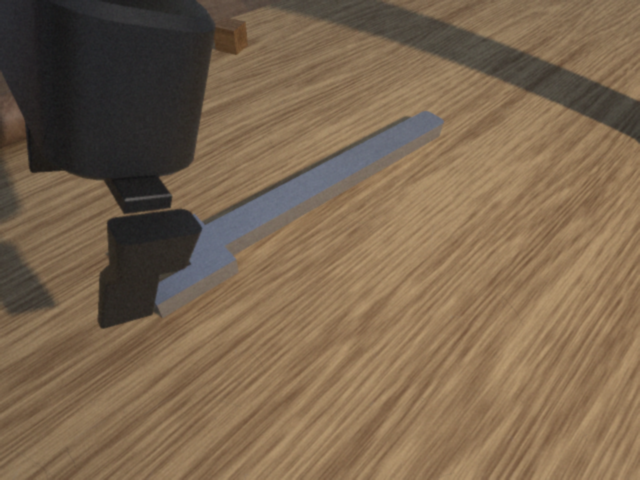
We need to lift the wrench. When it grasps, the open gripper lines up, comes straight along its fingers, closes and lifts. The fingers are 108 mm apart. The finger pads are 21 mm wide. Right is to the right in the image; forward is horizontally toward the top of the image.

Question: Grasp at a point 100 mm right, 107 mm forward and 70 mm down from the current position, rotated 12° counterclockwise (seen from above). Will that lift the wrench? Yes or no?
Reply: Yes
